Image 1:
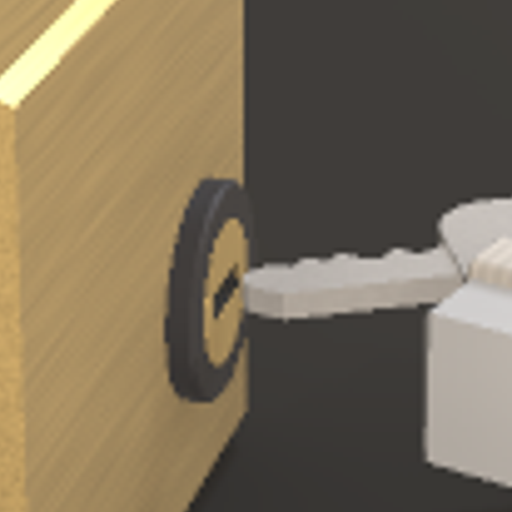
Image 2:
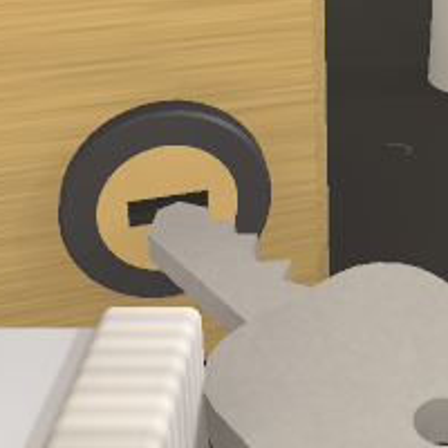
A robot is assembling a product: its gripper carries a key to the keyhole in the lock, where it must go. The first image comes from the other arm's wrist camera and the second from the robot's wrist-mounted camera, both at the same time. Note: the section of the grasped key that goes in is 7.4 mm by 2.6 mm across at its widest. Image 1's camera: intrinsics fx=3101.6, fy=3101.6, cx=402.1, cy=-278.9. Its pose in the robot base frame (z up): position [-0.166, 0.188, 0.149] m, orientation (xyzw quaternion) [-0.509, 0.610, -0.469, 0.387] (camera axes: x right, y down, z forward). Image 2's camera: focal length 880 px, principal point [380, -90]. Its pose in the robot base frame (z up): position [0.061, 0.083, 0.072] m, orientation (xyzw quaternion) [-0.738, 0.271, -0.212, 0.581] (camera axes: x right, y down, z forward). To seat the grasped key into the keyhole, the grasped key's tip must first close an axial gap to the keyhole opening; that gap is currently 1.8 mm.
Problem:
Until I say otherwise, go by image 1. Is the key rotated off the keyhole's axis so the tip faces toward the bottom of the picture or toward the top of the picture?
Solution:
Down

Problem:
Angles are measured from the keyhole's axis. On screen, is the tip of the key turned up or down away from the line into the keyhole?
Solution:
down

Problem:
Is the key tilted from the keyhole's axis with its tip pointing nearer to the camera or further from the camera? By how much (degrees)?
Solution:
23 deg nearer

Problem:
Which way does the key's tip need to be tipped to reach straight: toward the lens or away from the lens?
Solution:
Away from the lens, by 23°.
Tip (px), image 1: [243, 292]
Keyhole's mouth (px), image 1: [225, 291]
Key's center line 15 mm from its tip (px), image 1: [403, 275]
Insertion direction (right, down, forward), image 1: [-0.97, -0.07, 0.22]
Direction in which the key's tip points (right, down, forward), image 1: [-0.98, 0.07, -0.20]
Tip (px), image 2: [169, 217]
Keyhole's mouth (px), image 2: [168, 208]
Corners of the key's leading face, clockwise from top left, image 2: [157, 210], [179, 201], [180, 225], [159, 234]
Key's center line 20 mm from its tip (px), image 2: [293, 320]
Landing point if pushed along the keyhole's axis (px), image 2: [168, 207]
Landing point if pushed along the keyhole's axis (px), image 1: [225, 290]
